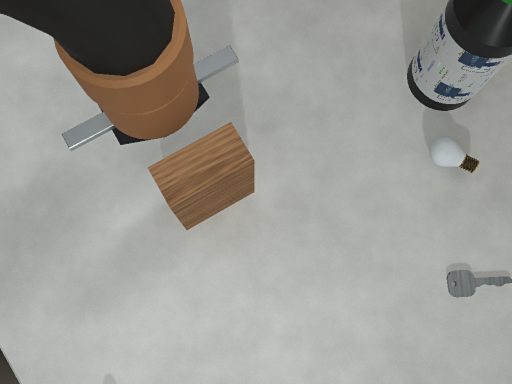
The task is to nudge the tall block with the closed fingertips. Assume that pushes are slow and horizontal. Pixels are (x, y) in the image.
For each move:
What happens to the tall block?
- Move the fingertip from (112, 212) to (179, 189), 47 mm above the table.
It slides along with almost no turn.
